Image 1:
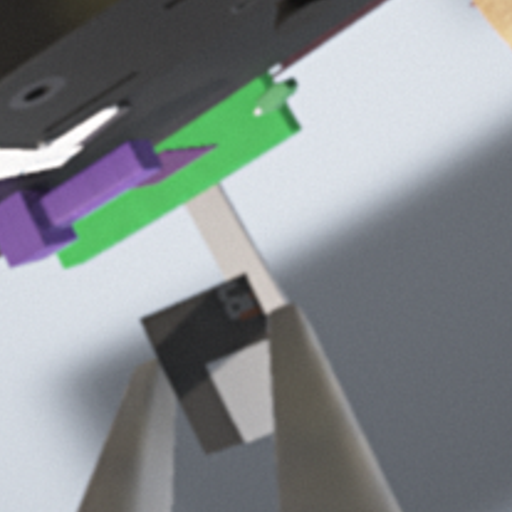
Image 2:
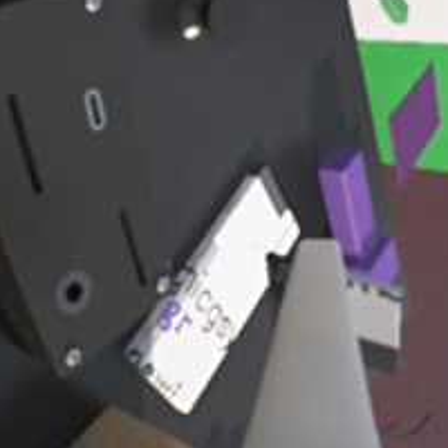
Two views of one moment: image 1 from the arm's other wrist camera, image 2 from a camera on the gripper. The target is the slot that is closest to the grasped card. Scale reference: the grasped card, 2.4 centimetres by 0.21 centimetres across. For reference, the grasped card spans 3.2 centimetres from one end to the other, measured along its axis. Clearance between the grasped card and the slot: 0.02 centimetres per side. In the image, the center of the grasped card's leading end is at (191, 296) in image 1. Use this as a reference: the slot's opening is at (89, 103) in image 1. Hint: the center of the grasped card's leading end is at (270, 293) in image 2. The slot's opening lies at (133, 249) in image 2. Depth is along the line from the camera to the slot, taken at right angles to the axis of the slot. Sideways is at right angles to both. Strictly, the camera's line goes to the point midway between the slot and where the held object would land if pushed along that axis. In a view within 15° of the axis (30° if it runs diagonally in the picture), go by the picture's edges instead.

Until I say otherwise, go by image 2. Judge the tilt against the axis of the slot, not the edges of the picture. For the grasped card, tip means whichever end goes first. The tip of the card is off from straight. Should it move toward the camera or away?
away
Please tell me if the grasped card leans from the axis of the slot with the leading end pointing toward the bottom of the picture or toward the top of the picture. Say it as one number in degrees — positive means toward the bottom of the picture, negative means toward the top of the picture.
-3
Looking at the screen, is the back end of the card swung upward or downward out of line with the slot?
downward
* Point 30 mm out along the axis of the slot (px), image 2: (219, 278)
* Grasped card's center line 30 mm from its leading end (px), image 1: (255, 427)
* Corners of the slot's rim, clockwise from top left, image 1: (42, 131), (134, 72), (138, 73), (47, 132)
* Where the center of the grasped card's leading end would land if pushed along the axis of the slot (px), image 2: (133, 249)
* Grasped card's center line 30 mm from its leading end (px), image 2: (391, 332)
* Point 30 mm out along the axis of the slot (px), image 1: (156, 230)
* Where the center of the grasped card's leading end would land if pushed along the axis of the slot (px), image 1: (88, 103)
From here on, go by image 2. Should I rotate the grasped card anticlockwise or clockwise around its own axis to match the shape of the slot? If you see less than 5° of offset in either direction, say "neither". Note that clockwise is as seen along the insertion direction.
neither
